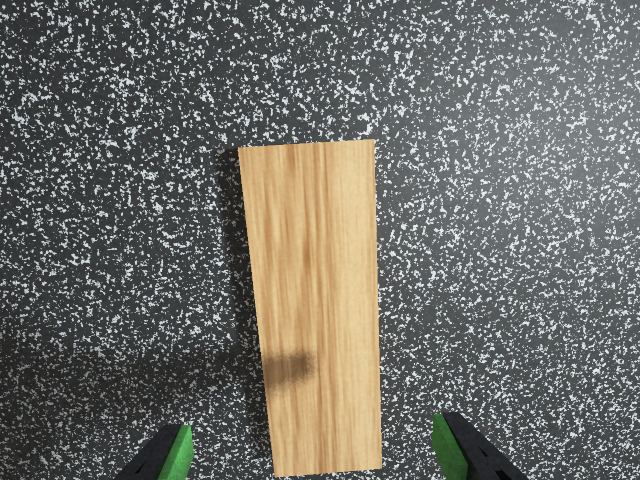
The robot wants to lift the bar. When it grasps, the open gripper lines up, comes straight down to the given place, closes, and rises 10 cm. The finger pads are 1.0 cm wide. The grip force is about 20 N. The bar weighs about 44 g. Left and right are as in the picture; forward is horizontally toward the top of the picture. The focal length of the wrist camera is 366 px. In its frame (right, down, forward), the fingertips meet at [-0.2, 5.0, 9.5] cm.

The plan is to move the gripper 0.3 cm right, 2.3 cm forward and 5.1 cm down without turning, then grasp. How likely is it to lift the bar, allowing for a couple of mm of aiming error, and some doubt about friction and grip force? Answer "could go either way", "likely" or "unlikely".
likely
